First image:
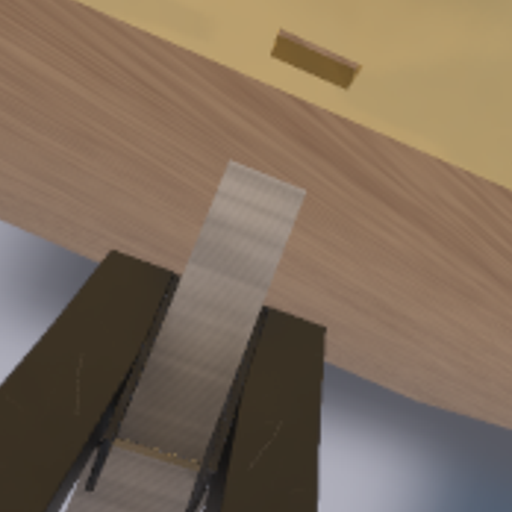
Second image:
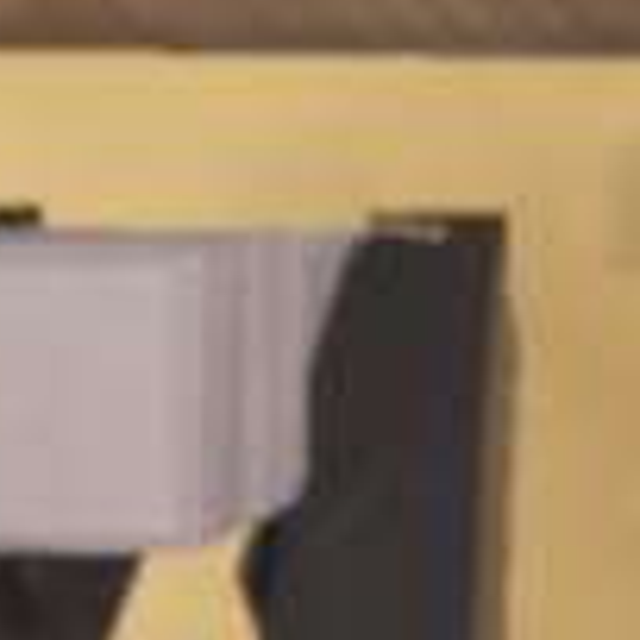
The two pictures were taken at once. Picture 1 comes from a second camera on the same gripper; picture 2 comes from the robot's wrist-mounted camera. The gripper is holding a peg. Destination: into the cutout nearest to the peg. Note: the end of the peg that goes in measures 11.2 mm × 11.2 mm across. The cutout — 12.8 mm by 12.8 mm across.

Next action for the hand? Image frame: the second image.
It's lined up and straight, so push it straight in.
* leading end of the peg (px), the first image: (264, 182)
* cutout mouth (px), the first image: (315, 60)
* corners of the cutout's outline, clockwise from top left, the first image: (279, 28), (363, 66), (347, 90), (269, 56)
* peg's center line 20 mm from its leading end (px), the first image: (213, 310)
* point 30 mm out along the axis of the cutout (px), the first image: (242, 244)
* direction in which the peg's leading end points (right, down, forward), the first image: [0.31, -0.93, 0.20]
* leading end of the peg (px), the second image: (375, 299)
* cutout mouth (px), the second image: (437, 281)
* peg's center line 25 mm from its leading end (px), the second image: (267, 332)
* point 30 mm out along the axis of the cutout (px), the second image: (334, 312)
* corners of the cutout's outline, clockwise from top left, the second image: (367, 209), (508, 211), (508, 352), (367, 350)
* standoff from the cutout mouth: 20.3 mm
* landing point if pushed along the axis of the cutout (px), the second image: (440, 279)
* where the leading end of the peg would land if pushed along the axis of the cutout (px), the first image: (313, 60)
